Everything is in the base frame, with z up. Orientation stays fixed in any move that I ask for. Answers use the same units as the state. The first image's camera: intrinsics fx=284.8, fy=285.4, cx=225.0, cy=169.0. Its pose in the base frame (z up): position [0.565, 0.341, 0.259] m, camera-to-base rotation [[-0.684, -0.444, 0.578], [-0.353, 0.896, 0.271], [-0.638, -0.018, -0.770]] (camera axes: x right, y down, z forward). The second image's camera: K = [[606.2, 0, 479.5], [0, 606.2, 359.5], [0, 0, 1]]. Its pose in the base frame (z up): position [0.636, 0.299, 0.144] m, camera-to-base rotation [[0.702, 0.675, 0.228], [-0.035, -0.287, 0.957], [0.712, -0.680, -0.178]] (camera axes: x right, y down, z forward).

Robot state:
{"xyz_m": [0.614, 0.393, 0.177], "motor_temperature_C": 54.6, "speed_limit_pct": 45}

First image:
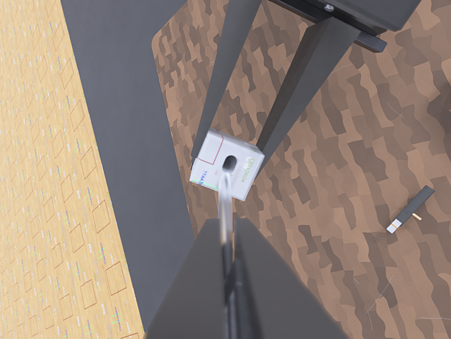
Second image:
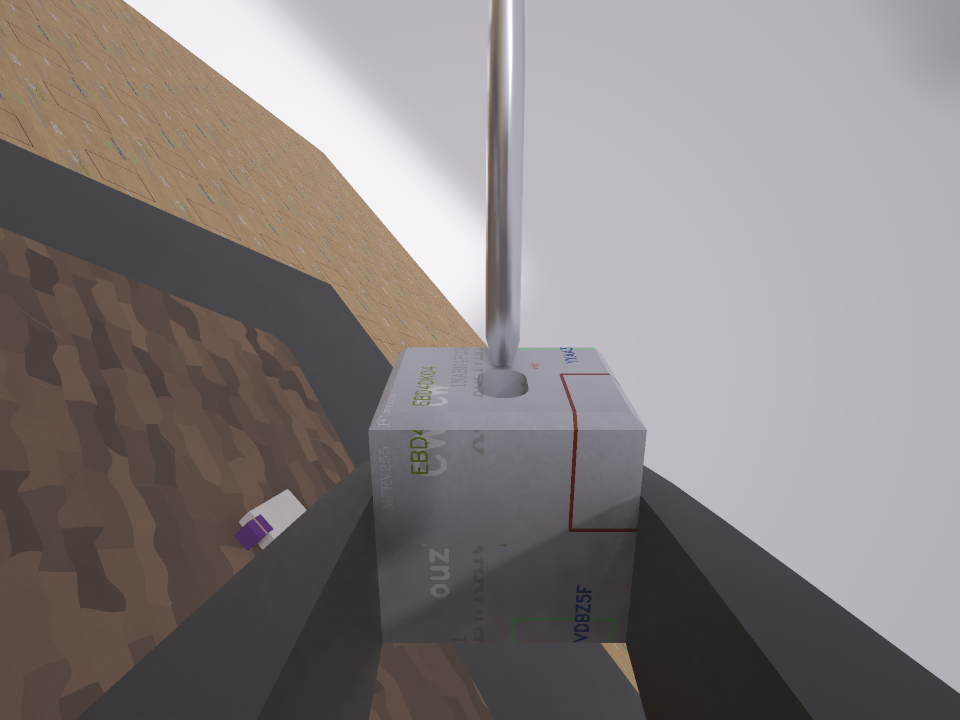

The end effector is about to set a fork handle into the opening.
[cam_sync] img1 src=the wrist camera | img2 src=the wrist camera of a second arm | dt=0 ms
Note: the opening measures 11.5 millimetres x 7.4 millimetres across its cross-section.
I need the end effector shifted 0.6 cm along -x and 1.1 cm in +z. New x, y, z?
[0.608, 0.393, 0.188]
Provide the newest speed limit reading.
45%
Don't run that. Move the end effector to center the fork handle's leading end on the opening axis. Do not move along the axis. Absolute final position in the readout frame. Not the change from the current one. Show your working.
Now at [0.614, 0.393, 0.177]
Move by [0.000, -0.008, -0.001]
x: 0.614 + 0.000 = 0.614
y: 0.393 - 0.008 = 0.385
z: 0.177 - 0.001 = 0.176
So: [0.614, 0.385, 0.176]
